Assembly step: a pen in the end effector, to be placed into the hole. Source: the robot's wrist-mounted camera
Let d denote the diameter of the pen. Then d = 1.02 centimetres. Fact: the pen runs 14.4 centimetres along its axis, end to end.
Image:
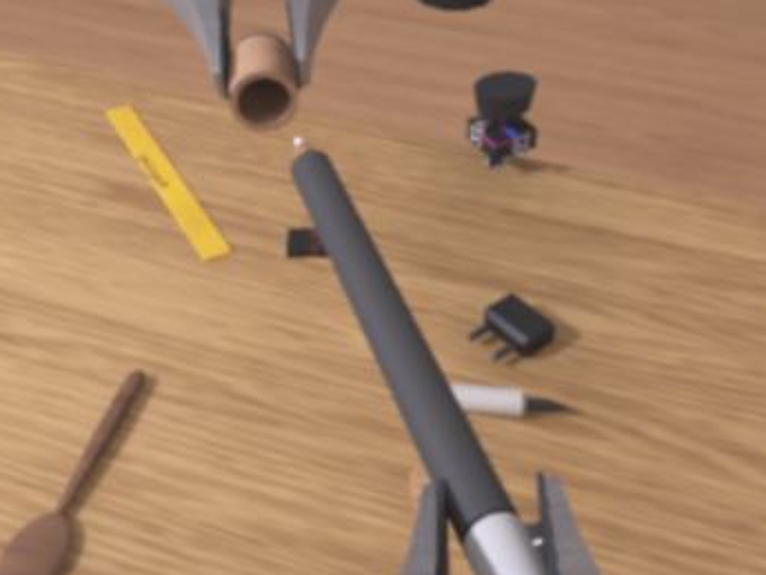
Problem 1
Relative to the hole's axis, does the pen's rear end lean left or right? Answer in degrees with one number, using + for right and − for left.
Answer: 10
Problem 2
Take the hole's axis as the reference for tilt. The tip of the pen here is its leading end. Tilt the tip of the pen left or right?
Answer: Right
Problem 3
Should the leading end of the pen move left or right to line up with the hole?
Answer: Left
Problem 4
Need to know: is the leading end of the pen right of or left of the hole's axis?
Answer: Right
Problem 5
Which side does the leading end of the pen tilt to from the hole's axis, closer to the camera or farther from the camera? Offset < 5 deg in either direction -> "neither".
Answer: neither
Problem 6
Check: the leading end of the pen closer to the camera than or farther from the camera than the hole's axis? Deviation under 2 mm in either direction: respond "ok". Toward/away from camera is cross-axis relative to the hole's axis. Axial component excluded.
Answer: Farther
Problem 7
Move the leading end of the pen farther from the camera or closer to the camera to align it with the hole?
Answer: Closer
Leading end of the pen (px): (297, 140)
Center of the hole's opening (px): (264, 102)
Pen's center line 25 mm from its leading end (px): (322, 190)
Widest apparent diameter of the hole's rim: 55 px
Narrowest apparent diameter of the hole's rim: 47 px
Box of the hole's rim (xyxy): [236, 78, 291, 125]
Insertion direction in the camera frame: [-0.17, -0.48, 0.86]
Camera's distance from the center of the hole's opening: 29.0 cm
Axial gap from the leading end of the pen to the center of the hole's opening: 16 mm
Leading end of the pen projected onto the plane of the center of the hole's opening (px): (294, 110)
